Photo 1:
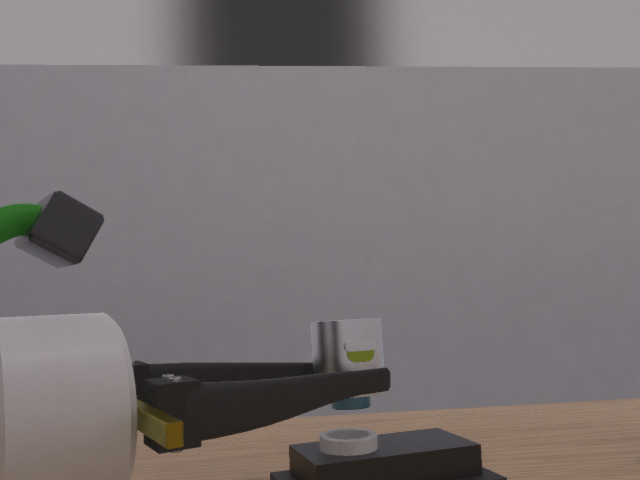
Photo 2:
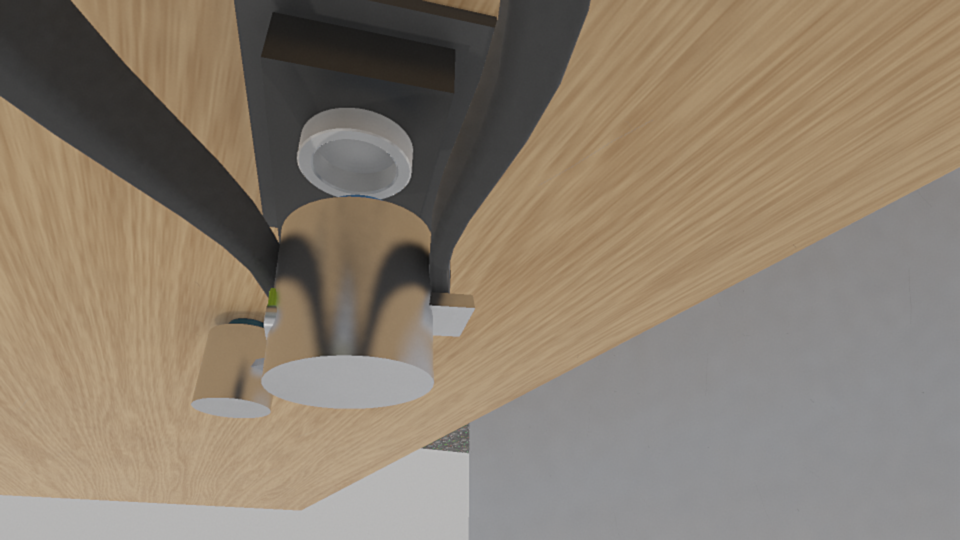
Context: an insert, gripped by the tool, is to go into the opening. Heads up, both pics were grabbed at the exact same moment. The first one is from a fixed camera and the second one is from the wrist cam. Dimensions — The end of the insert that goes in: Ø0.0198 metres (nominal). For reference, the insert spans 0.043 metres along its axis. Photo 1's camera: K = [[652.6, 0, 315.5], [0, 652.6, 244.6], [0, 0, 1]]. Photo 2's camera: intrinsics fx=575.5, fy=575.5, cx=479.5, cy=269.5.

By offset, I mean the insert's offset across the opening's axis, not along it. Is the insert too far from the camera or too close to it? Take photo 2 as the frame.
Too far from the camera, by 3.2 mm.

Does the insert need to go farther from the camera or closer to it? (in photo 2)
Closer to the camera, by 3.2 mm.

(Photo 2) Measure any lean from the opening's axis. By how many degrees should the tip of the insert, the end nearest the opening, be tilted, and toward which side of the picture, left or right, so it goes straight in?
3° to the right

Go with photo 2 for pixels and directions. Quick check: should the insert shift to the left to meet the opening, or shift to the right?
It should shift to the left.

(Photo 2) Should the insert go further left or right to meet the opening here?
left
